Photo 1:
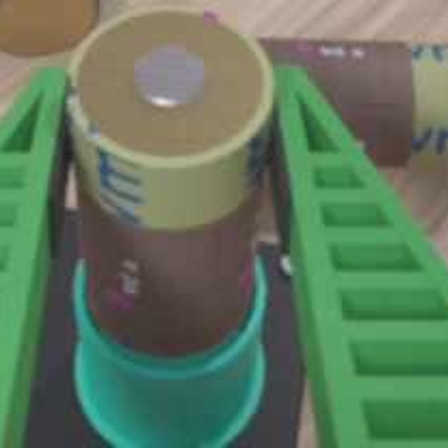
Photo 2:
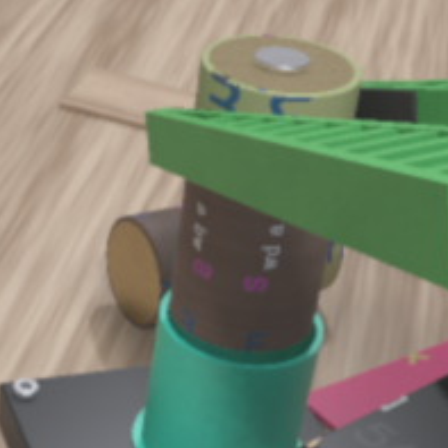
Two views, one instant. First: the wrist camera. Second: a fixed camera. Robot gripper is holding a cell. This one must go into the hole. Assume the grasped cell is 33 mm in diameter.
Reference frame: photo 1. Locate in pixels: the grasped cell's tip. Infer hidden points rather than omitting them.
x=168, y=278
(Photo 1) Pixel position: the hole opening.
x=169, y=285
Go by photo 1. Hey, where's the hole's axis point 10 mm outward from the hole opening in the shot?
x=169, y=260
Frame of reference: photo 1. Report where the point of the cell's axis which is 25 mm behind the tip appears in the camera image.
x=169, y=207
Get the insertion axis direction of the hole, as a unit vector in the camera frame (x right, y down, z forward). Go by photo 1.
[0.00, 0.70, 0.71]
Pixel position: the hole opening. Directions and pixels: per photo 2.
x=241, y=319
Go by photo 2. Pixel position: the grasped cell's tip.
x=241, y=312
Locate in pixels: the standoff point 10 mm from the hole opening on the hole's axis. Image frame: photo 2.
x=248, y=283
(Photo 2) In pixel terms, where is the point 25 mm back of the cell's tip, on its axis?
x=256, y=216
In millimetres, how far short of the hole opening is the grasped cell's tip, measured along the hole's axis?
2 mm
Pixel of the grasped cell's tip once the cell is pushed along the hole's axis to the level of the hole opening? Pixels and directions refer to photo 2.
x=239, y=318
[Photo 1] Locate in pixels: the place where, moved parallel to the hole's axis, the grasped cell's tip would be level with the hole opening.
x=168, y=283
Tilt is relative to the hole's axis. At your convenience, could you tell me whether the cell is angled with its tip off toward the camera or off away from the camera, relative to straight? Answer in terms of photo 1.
Toward
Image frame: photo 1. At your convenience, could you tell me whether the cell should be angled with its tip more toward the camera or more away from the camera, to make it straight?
Away
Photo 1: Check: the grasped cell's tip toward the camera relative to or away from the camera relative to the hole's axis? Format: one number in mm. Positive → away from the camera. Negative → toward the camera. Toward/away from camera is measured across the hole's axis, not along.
0
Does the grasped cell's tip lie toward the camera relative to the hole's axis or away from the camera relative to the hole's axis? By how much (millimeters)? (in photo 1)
0 mm
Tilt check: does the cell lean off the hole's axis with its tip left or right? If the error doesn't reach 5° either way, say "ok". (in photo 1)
ok
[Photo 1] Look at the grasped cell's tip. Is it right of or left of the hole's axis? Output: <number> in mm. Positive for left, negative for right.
0
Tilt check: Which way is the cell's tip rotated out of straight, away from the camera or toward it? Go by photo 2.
The tip is rotated 2° toward the camera.
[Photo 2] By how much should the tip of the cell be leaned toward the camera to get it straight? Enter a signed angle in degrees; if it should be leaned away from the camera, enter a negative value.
-2°
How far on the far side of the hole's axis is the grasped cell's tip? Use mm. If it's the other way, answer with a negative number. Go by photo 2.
0
